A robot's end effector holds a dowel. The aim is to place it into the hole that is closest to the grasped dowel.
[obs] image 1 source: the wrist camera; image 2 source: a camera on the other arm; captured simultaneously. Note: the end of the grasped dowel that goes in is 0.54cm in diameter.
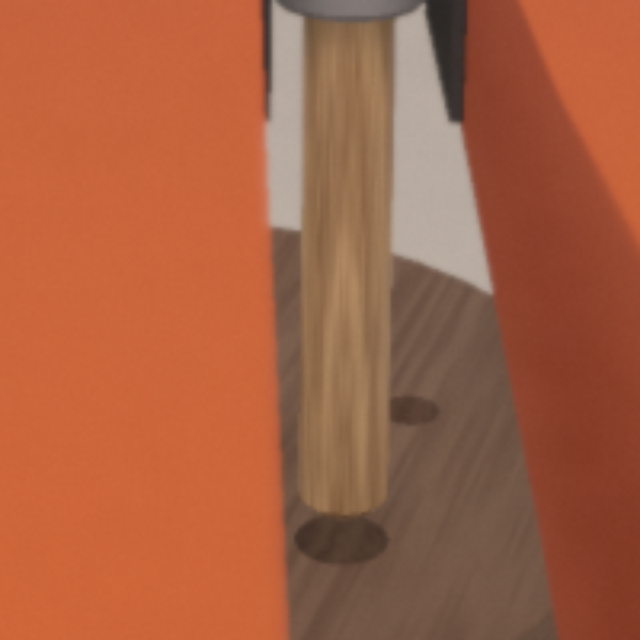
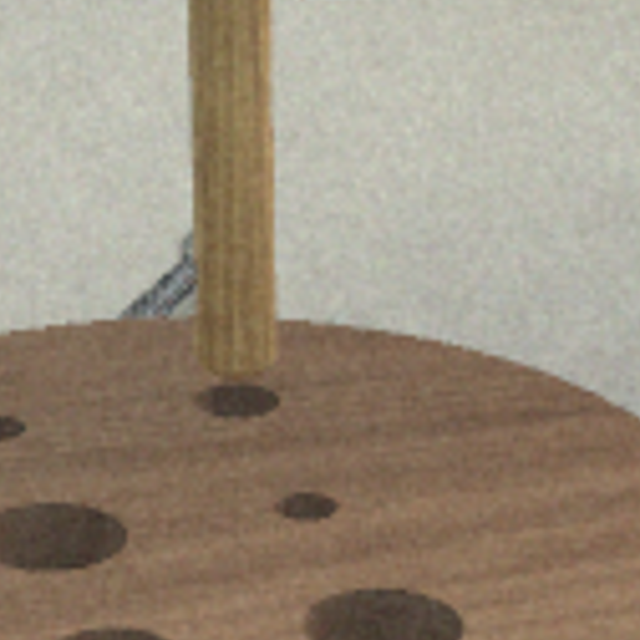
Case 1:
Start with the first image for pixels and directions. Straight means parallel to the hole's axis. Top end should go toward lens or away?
toward
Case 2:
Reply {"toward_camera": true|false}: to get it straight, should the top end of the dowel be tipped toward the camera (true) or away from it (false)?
{"toward_camera": true}
